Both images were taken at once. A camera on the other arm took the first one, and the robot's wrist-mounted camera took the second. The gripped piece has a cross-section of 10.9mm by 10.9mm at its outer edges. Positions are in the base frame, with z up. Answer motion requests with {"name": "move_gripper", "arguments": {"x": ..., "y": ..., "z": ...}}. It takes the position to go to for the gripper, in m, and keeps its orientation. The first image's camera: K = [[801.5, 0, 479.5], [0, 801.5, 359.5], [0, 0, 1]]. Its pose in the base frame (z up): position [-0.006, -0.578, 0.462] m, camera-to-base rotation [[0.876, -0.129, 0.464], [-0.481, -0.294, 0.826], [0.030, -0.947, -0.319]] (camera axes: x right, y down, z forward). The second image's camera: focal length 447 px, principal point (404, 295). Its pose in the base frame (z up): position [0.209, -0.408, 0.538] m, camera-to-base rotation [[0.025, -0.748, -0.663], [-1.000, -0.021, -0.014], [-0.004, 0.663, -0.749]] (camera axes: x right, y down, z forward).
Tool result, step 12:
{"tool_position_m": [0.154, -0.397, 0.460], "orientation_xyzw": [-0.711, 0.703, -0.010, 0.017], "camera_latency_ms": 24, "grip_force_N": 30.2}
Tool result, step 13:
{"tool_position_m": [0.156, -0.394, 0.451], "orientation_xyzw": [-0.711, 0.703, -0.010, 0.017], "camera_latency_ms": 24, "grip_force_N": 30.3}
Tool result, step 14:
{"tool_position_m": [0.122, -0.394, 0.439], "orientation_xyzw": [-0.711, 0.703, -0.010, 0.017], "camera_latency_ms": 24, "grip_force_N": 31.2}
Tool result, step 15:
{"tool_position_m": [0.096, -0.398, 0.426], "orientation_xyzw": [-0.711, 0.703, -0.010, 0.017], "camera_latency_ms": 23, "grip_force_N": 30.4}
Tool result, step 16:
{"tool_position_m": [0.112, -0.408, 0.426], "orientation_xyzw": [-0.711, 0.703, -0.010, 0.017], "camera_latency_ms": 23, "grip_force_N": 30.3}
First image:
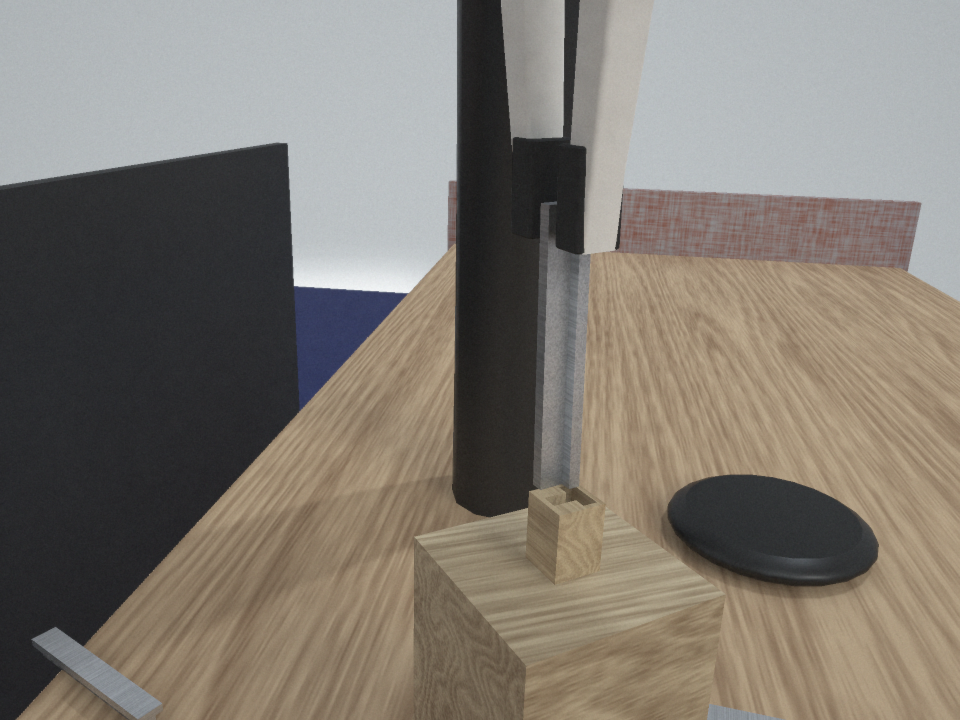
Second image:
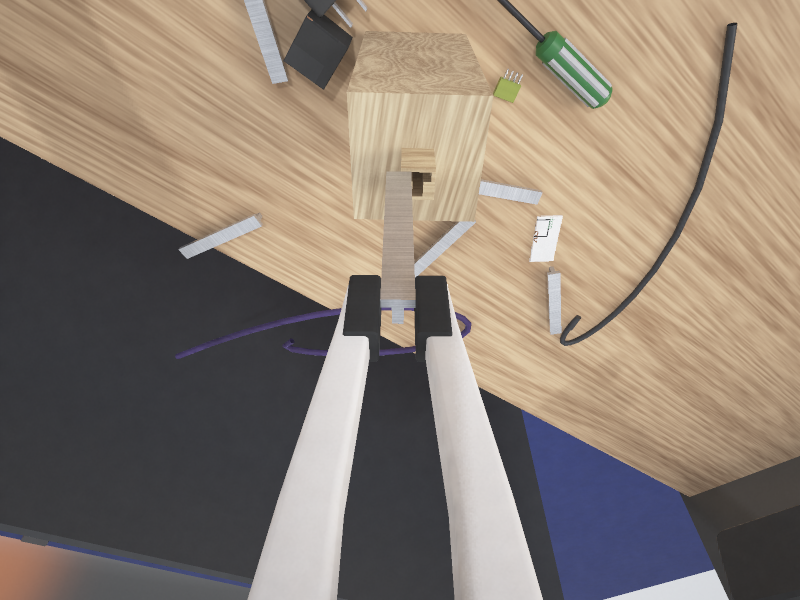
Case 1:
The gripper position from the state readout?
[0.112, -0.408, 0.426]

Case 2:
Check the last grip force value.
30.3 N

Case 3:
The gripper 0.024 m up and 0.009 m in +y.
{"name": "move_gripper", "arguments": {"x": 0.112, "y": -0.399, "z": 0.450}}
